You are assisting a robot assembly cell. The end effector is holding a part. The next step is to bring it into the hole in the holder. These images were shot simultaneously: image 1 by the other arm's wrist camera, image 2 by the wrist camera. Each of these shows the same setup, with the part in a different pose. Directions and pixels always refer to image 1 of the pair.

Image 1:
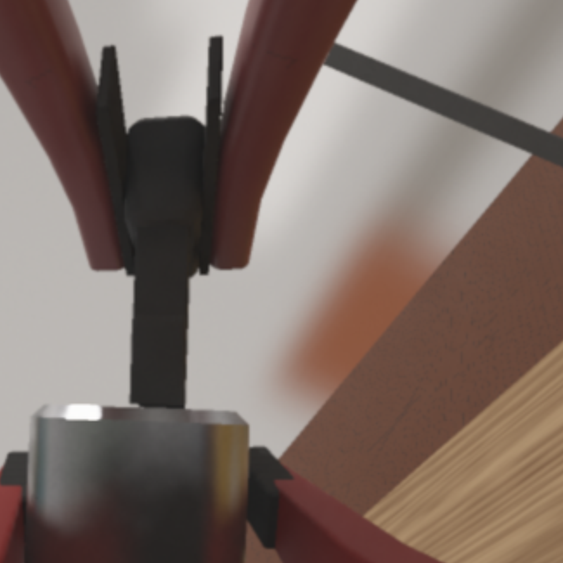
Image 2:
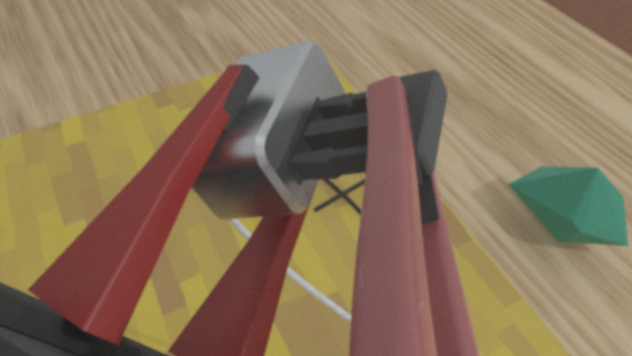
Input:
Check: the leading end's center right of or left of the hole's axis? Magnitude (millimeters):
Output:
0.0 mm
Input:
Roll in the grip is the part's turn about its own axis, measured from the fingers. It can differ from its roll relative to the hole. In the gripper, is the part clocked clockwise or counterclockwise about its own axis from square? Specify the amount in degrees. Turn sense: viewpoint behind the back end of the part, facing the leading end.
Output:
0.0°
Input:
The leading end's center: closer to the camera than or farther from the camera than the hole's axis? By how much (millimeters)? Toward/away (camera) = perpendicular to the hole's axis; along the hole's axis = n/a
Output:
0.0 mm
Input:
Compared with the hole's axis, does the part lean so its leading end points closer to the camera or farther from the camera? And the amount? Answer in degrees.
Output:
0.0°
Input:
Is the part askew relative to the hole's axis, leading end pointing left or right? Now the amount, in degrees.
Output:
0.0°

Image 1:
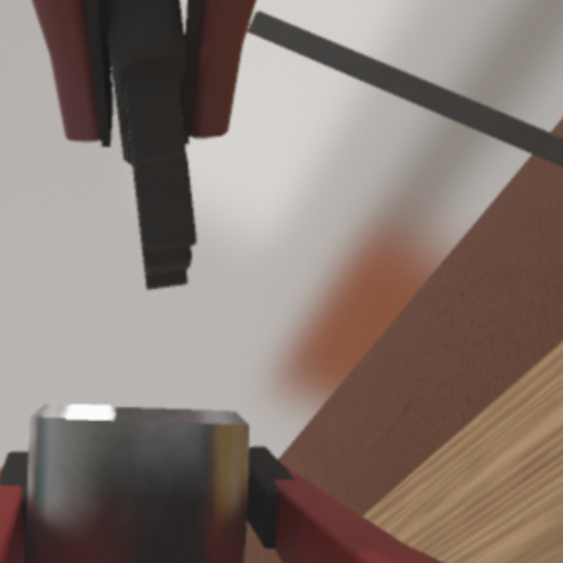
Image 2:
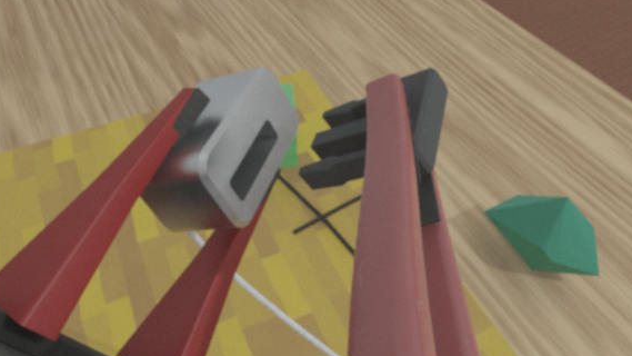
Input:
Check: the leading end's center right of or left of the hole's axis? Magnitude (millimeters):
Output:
right, 0.4 mm
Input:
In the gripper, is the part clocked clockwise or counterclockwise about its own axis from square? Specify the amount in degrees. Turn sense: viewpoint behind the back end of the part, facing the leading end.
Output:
0.0°
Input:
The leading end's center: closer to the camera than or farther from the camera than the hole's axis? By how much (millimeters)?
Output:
farther, 0.4 mm
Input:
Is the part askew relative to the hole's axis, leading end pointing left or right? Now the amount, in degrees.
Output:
right, 8.5°

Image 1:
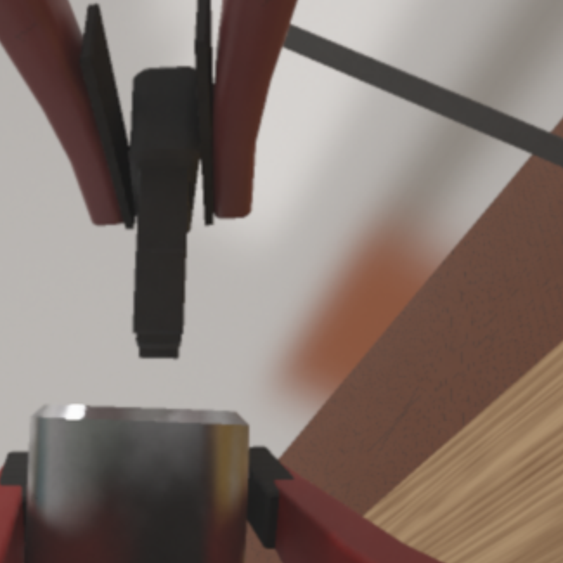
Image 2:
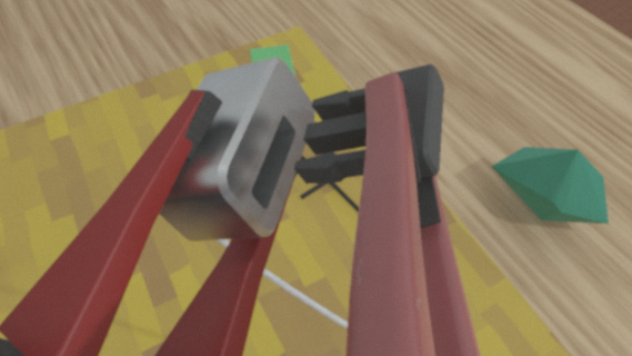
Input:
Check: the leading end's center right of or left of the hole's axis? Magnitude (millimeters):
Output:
left, 0.8 mm
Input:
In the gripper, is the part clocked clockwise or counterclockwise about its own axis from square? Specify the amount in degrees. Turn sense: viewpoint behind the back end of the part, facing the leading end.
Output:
counterclockwise, 6.6°
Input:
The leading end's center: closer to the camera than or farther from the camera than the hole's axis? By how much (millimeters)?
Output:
farther, 5.3 mm
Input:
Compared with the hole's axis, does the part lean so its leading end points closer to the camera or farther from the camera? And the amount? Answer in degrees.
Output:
closer, 2.4°
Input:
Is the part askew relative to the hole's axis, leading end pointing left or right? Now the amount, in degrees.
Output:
left, 0.2°
